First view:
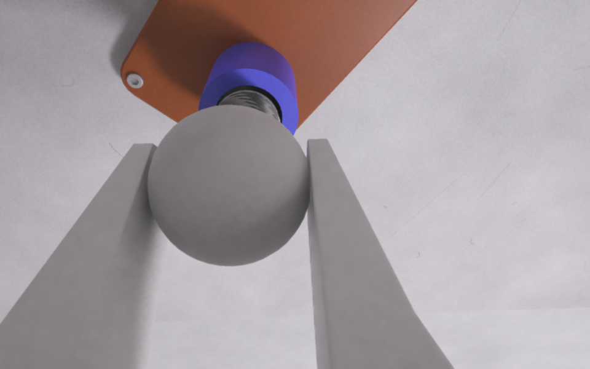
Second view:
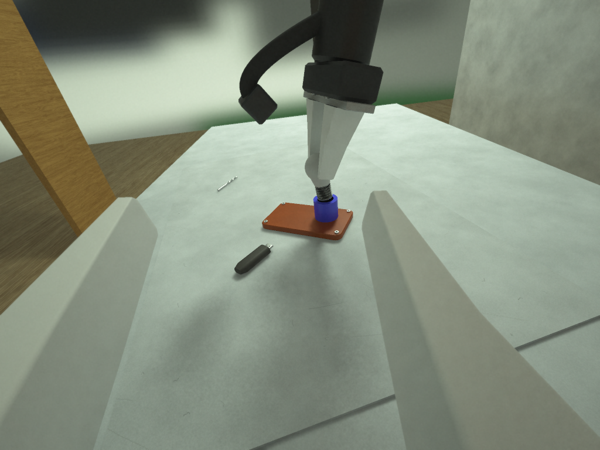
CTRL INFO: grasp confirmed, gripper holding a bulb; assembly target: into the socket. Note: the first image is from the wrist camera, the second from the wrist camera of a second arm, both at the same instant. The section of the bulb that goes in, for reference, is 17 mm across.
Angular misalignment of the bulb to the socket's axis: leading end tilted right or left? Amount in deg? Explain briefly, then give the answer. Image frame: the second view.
Leading end at (325, 196)
30 mm back along its center line: (319, 171)
If it were straight, that would be at (323, 170)
The difference has a component of 3.9 px left
At about 0.99 px/mm, that's 3.9 / 0.99 = 3.9 mm
Its rear end leans asin(3.9 / 30) = 7° that way, so its leading end points right
=> Right, 7°
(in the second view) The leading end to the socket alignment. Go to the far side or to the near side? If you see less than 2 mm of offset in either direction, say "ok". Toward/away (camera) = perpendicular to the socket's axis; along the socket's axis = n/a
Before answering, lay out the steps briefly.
The second view: leading end at (325, 196), socket at (325, 198)
The first view: leading end at (247, 120), socket at (248, 117)
Let g be the gap along the axis, d the offset away from the second view's camera, and s the offset to the right in the second view
s ≈ -0.1 mm
In the second view it looks 1.8 mm out along the axis: 0.89 g + 0.45 d = 1.8
In the first view it looks -0.2 mm across the axis (right is positive): 0.99 d - 0.13 s = -0.2
Solving: g = 2.1 mm, d = -0.2 mm
=> ok
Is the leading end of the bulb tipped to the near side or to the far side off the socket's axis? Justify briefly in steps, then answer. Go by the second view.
If it were straight, the bulb would be seen about 63° from end-on
It's seen about 61° from end-on
Its rear end leans 63 - 61 = 2° to the near side, so its leading end points to the far side
=> Far side
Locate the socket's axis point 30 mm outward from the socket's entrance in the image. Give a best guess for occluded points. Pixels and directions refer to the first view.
(239, 185)
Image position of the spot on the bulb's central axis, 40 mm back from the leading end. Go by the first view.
(228, 200)
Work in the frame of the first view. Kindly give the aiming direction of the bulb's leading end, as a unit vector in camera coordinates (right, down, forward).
[-0.03, -0.48, 0.88]
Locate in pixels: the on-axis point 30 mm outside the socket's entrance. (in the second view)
(323, 172)
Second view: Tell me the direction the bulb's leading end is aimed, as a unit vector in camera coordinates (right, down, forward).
[0.24, 0.80, 0.55]
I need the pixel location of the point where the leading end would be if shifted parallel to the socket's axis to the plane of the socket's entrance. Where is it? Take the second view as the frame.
(325, 198)
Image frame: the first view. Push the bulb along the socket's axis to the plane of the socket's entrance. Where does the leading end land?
(248, 117)
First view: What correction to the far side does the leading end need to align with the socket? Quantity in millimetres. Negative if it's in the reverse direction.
+0.1
